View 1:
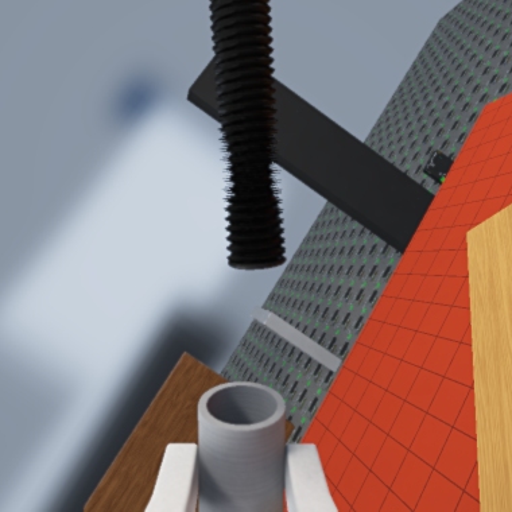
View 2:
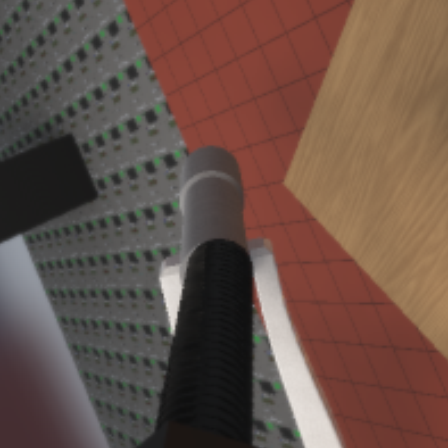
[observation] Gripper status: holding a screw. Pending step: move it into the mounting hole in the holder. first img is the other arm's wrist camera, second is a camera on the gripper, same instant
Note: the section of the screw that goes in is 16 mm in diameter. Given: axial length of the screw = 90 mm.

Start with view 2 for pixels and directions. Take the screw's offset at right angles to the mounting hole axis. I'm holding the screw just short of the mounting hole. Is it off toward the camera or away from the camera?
It's off toward the camera.
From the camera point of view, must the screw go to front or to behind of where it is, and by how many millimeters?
To behind, 16.0 mm
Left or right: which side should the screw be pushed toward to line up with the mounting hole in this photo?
left
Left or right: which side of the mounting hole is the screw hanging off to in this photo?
right
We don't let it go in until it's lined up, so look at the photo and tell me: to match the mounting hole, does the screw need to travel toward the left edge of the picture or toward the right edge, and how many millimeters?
Toward the left edge, 1.2 mm
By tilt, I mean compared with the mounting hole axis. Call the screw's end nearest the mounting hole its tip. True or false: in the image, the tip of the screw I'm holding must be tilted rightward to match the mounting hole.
False
